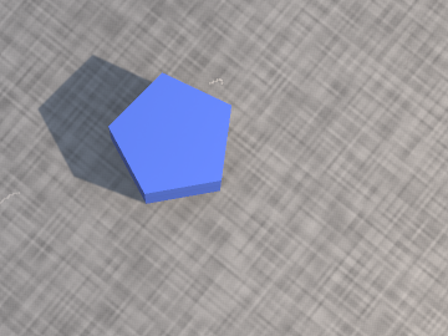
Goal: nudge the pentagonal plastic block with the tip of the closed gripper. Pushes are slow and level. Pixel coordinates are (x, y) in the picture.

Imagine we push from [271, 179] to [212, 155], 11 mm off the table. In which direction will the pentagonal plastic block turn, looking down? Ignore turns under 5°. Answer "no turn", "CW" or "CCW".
no turn
